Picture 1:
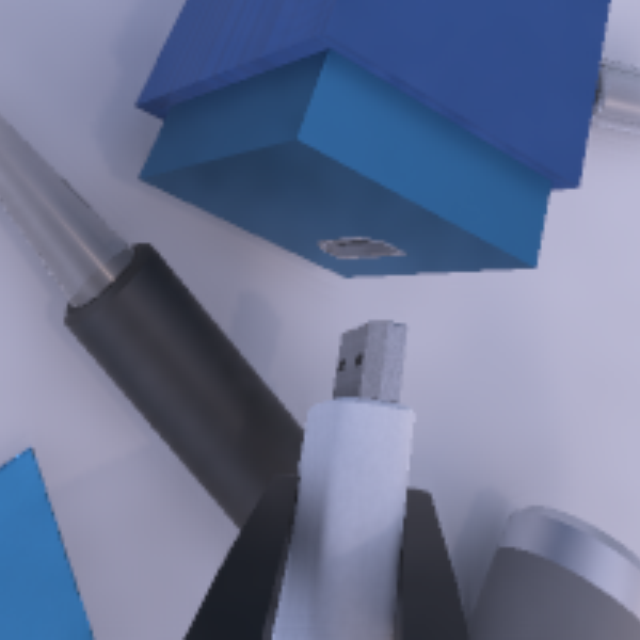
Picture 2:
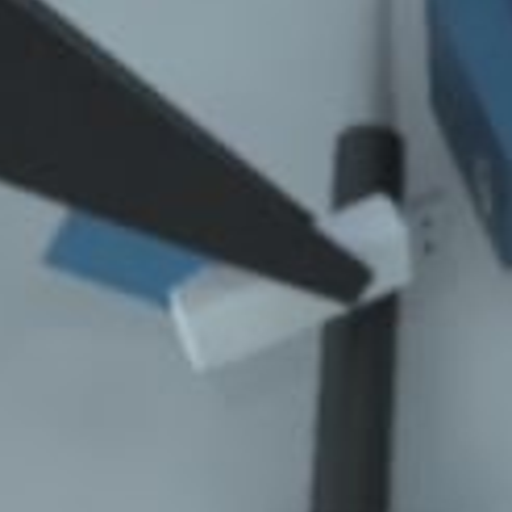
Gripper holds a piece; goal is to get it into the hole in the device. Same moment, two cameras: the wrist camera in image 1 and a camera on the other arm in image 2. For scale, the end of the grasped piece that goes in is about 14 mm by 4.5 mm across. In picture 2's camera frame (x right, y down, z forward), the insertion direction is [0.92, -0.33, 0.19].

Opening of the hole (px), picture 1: [356, 248]
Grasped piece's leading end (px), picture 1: [370, 329]
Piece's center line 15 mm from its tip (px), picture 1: [353, 463]
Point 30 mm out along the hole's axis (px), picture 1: [280, 502]
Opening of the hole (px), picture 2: [483, 184]
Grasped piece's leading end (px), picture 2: [443, 216]
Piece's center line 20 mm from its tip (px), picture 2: [338, 263]
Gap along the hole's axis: 9.3 mm
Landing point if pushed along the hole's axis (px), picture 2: [493, 198]
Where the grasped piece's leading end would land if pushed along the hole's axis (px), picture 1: [390, 258]

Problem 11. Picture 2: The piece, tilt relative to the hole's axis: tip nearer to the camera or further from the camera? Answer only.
Further

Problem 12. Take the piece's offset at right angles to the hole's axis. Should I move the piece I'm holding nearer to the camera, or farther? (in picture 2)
I should move it farther.

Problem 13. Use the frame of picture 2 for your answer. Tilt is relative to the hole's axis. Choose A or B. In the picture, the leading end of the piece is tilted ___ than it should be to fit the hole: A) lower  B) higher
B

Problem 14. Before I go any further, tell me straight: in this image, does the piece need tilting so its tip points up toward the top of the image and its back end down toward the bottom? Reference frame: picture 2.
No

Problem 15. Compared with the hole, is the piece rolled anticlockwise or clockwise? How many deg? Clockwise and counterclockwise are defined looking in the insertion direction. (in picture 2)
14.6° anticlockwise

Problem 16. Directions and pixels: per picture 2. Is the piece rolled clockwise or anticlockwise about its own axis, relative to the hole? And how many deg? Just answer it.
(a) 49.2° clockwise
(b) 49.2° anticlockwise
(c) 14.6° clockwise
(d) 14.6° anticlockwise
d

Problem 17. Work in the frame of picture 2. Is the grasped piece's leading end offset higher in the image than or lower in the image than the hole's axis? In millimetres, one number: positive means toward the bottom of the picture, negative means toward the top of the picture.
2.8

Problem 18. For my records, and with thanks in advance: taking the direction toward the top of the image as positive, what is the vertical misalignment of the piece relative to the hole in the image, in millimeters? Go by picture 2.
-2.8 mm

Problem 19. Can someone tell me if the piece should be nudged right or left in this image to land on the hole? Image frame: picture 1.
It should be nudged left.

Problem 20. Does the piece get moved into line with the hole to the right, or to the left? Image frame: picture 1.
left
